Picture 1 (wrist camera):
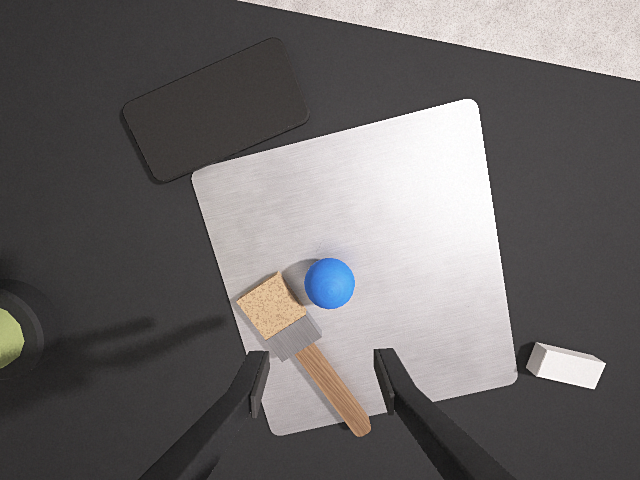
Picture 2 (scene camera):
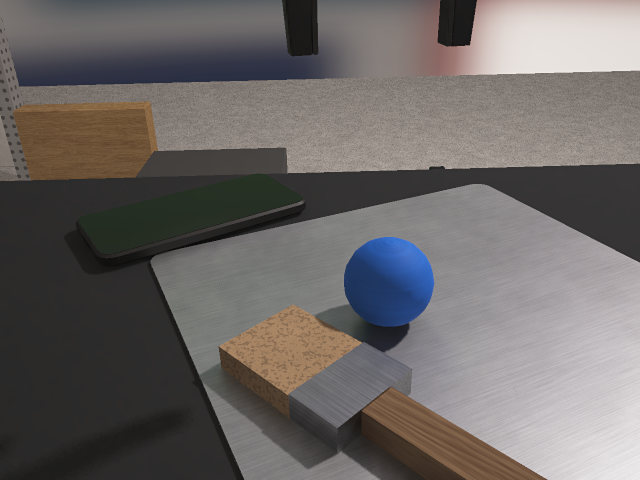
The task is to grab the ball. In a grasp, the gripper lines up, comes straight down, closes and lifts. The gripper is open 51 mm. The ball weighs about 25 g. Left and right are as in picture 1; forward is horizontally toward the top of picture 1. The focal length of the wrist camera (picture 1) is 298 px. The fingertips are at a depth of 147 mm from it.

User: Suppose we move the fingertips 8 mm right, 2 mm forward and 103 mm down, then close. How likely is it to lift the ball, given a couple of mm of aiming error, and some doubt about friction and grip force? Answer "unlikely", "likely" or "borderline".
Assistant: borderline

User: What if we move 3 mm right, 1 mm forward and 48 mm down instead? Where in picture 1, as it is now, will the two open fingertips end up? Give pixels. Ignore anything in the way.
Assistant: [286, 317] and [364, 315]

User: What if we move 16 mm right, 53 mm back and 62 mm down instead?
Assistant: [307, 377] and [377, 376]

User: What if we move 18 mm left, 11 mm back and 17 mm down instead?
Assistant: [242, 360] and [334, 358]

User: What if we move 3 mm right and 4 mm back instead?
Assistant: [276, 366] and [379, 364]

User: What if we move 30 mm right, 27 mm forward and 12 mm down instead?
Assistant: [330, 298] and [429, 296]

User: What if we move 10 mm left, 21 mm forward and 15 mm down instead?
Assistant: [253, 306] and [349, 304]

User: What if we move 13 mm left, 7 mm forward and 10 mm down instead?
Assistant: [246, 335] and [344, 334]

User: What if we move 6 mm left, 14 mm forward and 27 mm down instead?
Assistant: [266, 310] and [355, 309]
